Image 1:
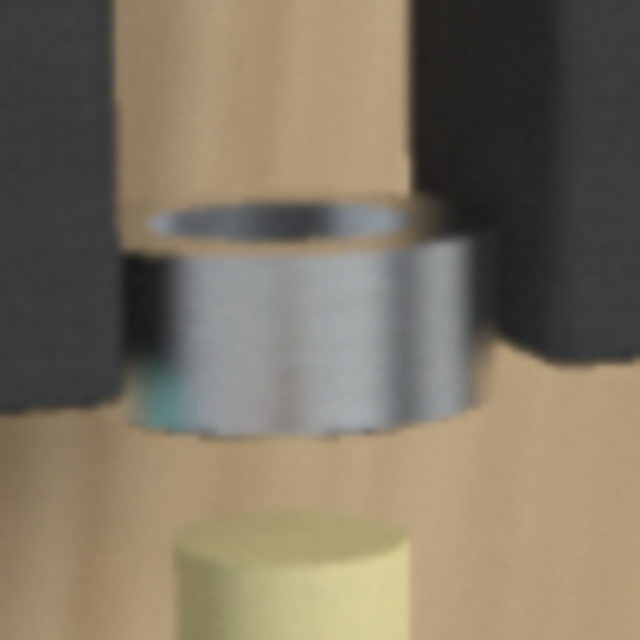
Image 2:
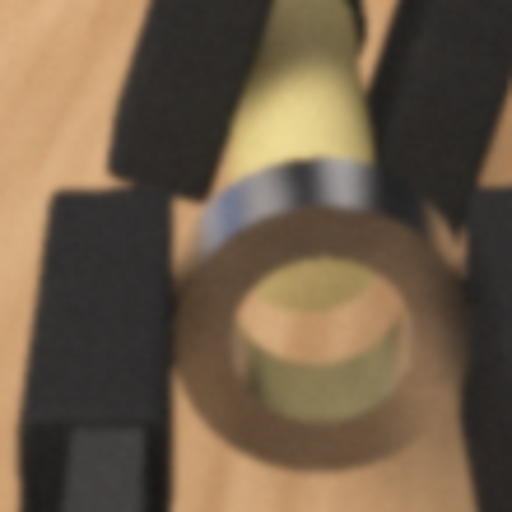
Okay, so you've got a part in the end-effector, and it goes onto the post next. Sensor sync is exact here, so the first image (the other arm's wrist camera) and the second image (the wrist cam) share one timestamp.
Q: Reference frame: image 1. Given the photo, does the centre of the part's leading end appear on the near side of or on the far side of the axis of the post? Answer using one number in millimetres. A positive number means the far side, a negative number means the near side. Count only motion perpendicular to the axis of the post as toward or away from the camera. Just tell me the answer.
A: -0.3
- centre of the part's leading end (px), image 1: (282, 394)
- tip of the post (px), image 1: (291, 537)
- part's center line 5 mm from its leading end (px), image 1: (281, 306)
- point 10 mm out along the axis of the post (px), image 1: (289, 363)
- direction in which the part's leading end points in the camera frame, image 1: [0.02, 0.98, 0.22]
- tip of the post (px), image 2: (308, 244)
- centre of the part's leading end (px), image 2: (317, 286)
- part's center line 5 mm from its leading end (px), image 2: (320, 314)
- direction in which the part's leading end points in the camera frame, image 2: [-0.06, -0.33, 0.94]
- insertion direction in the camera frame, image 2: [-0.06, -0.33, 0.94]
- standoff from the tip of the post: 8.3 mm
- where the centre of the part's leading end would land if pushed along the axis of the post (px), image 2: (314, 243)
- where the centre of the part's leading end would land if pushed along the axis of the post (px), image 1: (284, 538)
